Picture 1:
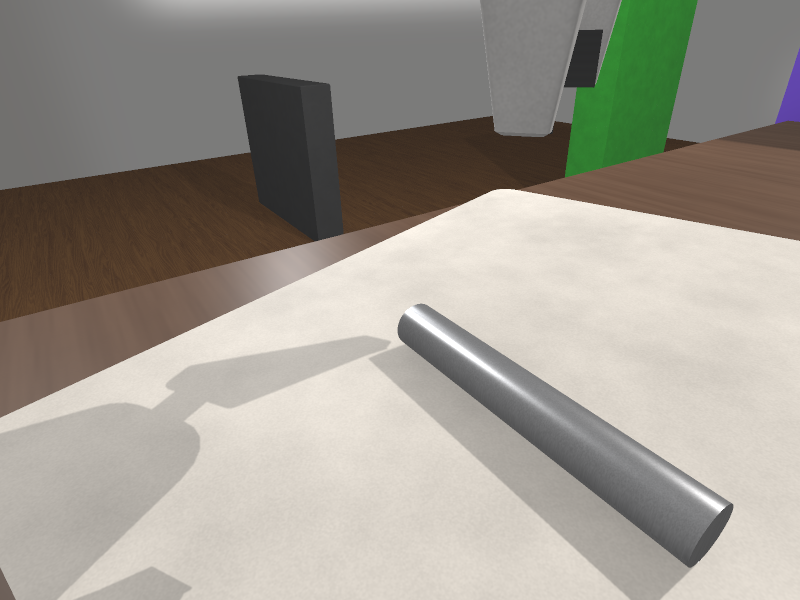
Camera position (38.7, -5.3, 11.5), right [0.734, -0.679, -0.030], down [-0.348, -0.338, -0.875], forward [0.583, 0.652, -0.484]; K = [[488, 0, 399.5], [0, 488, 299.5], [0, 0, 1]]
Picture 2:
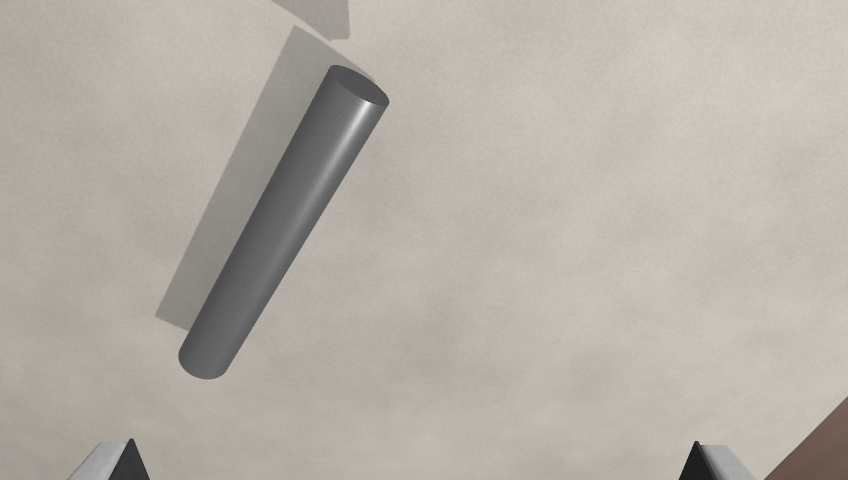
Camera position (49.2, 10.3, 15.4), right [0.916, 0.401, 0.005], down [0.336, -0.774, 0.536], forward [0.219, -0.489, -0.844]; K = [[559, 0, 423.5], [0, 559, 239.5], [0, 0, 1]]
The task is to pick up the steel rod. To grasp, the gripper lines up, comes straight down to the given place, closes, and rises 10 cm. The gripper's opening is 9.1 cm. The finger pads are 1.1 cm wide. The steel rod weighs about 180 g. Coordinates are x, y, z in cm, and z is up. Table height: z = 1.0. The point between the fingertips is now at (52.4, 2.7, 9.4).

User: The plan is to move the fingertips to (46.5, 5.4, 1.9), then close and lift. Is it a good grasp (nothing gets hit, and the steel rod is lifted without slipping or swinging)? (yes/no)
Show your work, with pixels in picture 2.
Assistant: Open fingertips: (36, 50) and (424, 55)
Their height above the table: 0.9 cm
Way in: clear.
The fingers overlap it by 0.7 cm from their tips.
They only catch its edge, so the first finger pushes it aside.
Answer: no
